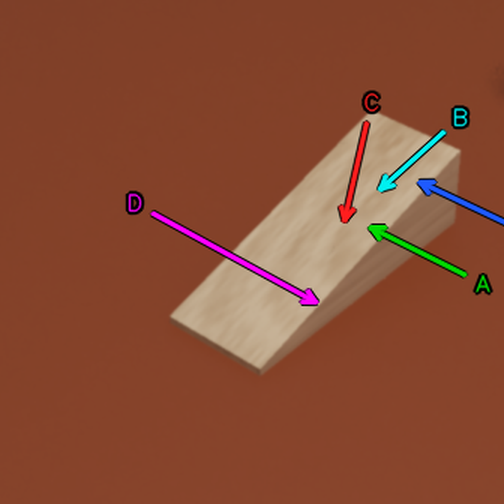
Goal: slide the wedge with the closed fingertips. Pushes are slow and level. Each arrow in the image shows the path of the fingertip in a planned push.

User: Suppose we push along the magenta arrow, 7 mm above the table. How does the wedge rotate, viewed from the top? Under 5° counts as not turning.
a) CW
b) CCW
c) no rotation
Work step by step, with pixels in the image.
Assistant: The push goes from (153, 213) to (315, 302).
In the image, it goes mostly right.
The center of mass is at (346, 226). Projected to the push's height, it's at (346, 235).
The push's line passes below the center of mass.
Pushing right, below the center of mass, turns it counterclockwise.
Answer: b
